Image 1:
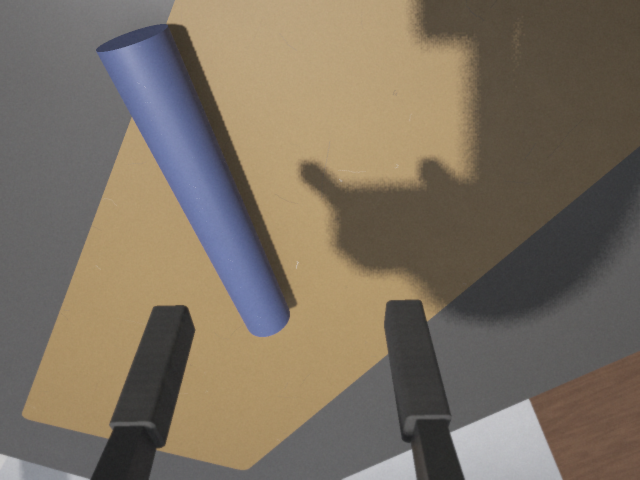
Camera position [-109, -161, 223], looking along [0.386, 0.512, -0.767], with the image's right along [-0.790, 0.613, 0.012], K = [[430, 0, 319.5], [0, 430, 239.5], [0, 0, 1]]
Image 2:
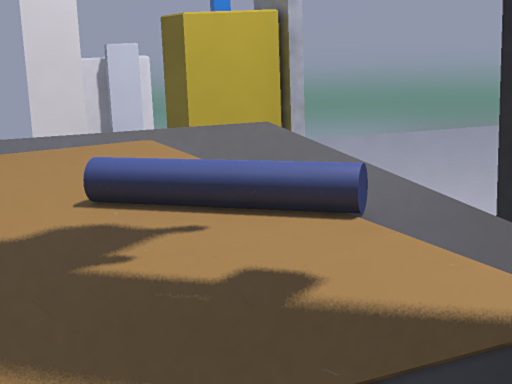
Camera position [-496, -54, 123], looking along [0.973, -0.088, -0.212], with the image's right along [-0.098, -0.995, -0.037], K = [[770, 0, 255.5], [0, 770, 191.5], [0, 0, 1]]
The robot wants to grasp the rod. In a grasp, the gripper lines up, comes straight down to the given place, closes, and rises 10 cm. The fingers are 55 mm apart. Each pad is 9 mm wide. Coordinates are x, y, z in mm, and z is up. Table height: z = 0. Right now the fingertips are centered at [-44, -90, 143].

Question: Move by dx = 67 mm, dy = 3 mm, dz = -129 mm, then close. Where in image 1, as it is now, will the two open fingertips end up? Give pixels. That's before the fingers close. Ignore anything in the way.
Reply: [165, 194] and [260, 191]

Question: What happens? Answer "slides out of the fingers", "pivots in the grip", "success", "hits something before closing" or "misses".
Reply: success
